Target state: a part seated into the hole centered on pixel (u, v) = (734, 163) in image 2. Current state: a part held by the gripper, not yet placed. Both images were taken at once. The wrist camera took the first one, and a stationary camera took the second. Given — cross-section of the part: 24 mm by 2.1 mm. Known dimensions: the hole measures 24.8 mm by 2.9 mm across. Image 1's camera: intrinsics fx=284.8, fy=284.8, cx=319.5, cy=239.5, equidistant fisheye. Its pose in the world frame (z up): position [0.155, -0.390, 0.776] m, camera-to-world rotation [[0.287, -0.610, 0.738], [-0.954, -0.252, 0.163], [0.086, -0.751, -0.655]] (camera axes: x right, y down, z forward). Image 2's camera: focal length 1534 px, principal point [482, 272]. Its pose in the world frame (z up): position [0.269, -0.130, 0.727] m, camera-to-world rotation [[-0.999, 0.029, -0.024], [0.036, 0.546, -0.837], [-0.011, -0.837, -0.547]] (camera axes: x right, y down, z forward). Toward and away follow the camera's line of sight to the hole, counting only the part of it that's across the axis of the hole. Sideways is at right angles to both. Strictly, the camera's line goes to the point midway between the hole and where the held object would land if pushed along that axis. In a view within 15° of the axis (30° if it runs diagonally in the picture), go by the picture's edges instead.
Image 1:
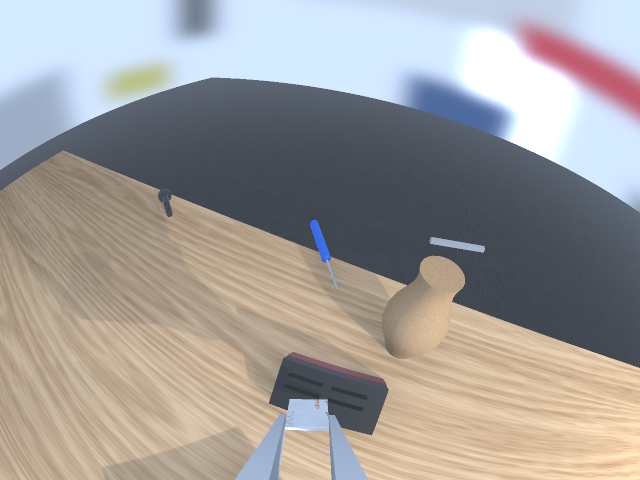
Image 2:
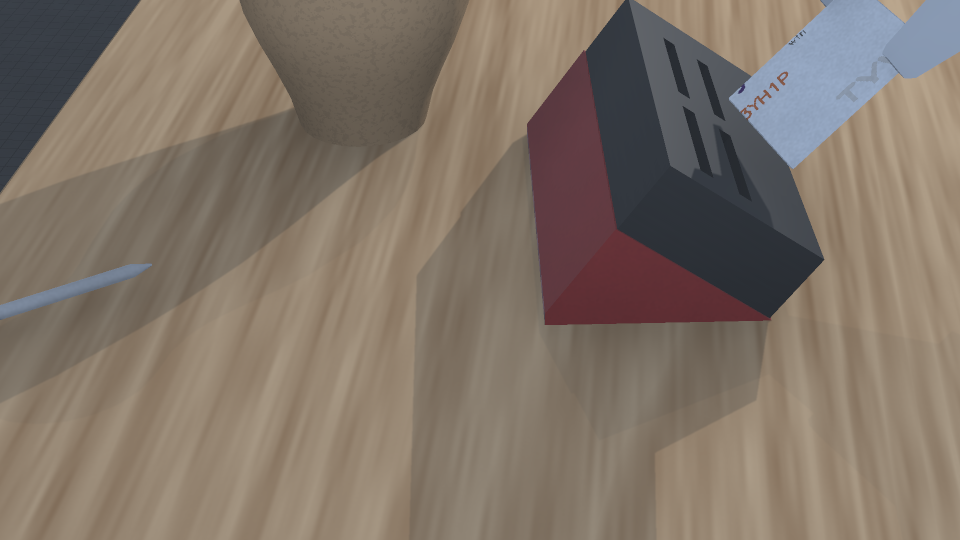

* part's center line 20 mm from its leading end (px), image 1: [307, 417]

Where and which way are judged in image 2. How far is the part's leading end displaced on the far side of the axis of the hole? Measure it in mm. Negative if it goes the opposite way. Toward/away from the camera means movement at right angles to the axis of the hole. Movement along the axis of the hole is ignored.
7.4
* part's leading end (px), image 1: [308, 400]
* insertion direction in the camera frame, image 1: [0.10, 0.27, 0.96]
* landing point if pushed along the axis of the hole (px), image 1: [309, 398]
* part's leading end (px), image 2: [759, 133]

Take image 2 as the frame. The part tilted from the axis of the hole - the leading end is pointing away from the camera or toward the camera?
toward

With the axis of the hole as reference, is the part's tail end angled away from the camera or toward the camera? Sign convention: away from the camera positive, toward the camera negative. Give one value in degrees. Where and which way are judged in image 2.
15

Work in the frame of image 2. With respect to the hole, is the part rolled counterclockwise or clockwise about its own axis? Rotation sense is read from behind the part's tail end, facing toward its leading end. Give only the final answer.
counterclockwise

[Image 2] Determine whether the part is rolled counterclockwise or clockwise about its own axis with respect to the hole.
counterclockwise
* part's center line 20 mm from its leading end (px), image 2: [840, 58]
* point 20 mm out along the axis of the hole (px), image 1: [295, 399]
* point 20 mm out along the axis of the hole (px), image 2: [805, 81]
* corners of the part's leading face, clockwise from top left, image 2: [727, 98], [733, 104], [792, 169], [786, 163]

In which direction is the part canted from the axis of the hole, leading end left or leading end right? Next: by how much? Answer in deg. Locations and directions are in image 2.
7° left

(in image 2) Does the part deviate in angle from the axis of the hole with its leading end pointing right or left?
left
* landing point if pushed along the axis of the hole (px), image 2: [741, 153]
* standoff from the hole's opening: 5.2 mm
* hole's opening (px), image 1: [301, 391]
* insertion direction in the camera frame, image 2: [-0.56, 0.70, 0.44]
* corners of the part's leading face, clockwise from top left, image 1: [289, 398], [327, 399], [327, 402], [289, 401]
